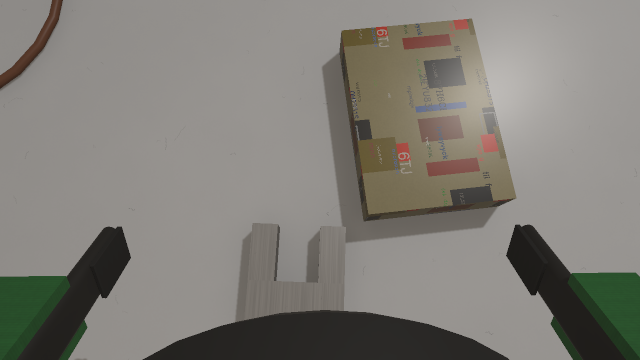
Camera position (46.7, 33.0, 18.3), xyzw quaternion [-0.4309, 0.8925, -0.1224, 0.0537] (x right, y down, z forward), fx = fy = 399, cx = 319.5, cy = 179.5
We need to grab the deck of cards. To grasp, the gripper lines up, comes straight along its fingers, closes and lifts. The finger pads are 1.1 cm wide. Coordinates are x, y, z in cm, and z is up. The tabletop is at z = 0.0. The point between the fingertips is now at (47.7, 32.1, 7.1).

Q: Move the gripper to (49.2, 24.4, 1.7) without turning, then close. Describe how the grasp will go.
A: It's held firmly, and lifts cleanly.

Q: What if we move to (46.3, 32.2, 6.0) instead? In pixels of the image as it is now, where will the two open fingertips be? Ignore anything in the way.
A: (165, 287) and (524, 284)

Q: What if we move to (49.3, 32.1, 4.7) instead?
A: (135, 214) and (445, 212)

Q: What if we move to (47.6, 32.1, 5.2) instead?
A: (156, 251) and (484, 249)
